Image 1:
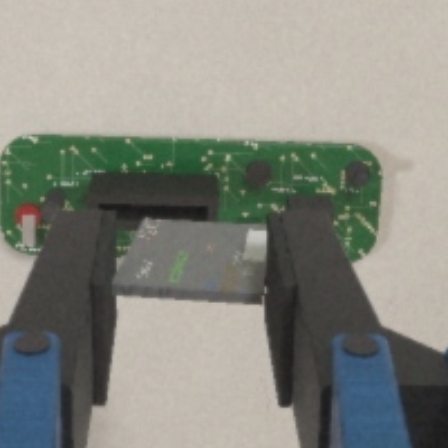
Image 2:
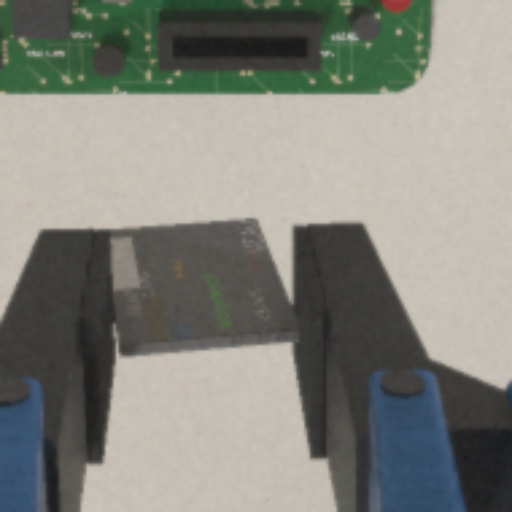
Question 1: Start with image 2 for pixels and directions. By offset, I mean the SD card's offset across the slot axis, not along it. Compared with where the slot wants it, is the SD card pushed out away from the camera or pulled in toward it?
Pushed out

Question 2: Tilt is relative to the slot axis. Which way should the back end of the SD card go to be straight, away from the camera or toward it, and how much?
Toward the camera, 6 degrees.

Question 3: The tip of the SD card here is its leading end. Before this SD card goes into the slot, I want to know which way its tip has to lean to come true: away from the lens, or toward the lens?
Away from the lens

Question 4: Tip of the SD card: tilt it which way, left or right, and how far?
7° to the right

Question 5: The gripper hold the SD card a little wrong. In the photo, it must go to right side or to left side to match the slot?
Right side
